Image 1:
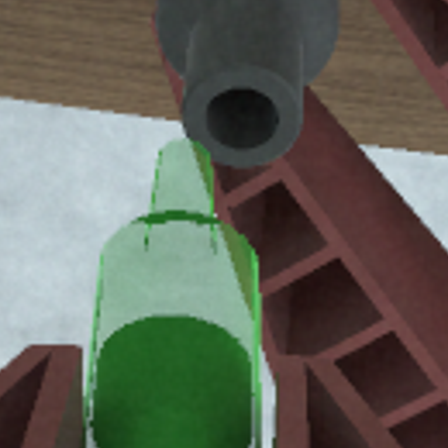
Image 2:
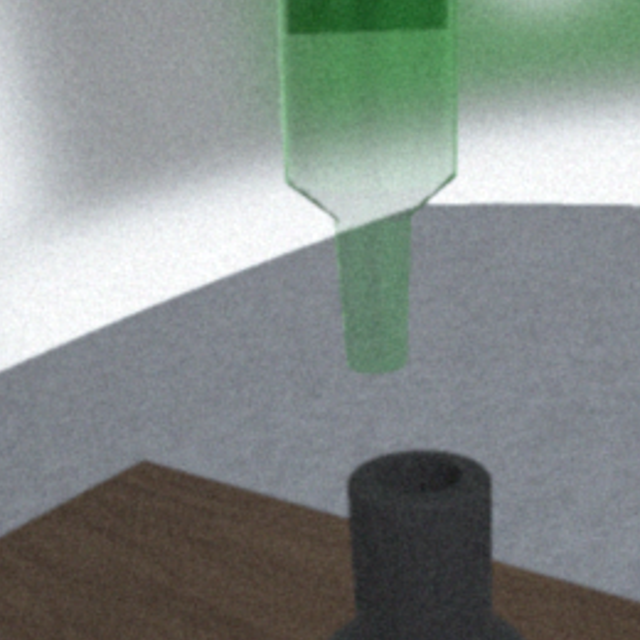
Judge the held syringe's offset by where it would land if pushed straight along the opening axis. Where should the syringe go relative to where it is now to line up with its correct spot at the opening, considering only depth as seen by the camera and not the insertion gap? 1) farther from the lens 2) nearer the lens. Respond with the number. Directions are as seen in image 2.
2

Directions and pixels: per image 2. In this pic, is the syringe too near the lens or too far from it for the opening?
Too far

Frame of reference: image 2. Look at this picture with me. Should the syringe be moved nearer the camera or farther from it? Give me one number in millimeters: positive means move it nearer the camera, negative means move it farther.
+3.8 mm

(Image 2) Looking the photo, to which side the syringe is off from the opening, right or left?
Left

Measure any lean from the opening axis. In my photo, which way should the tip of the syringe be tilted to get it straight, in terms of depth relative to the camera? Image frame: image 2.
Toward the camera

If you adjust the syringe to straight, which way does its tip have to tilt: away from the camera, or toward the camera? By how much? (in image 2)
Toward the camera, 3 degrees
